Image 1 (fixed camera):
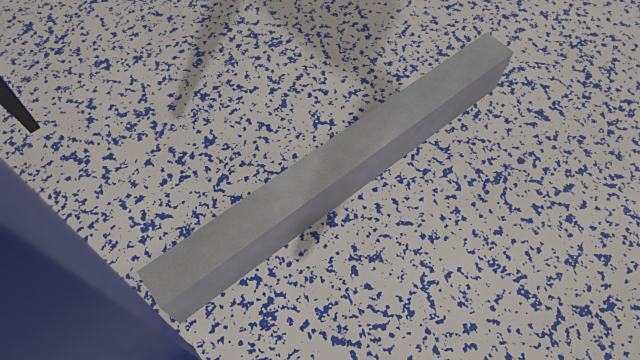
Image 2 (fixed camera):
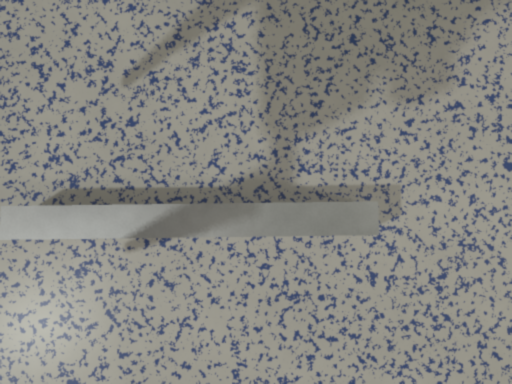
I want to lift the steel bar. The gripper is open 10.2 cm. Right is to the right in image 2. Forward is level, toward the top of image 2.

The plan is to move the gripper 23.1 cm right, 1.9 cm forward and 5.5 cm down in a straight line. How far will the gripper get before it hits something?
All the way
